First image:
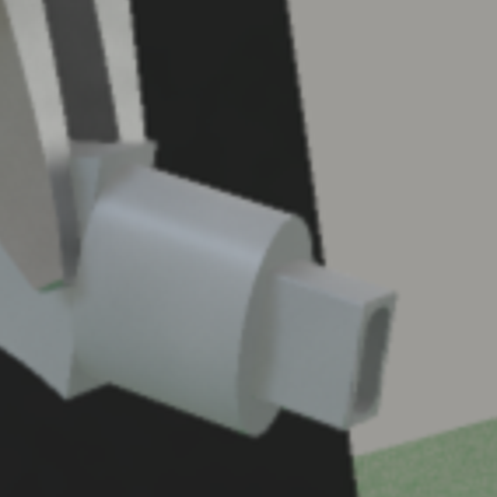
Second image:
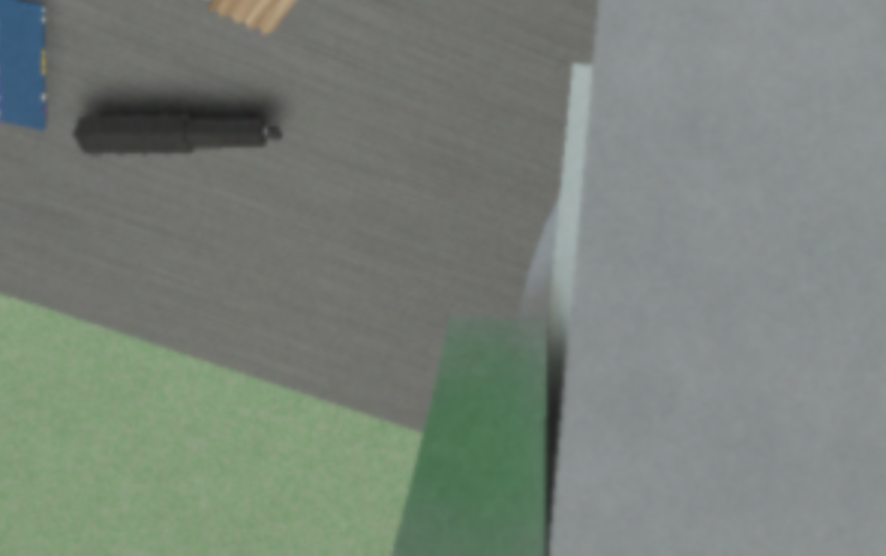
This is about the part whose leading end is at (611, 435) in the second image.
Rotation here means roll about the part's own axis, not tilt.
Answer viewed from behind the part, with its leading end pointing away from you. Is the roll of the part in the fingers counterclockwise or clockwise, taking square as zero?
clockwise
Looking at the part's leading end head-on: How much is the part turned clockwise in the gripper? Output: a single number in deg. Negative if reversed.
-5
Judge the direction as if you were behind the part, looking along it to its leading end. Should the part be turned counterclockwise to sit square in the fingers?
yes
